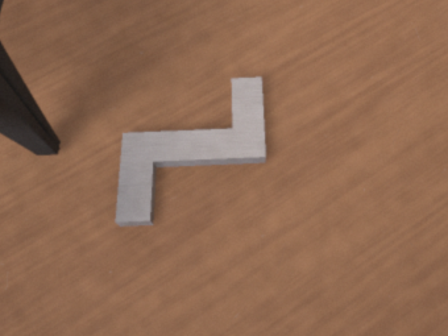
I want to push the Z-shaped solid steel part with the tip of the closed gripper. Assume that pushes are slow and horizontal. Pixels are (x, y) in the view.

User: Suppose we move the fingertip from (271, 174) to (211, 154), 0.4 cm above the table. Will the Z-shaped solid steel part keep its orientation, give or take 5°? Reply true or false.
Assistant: false
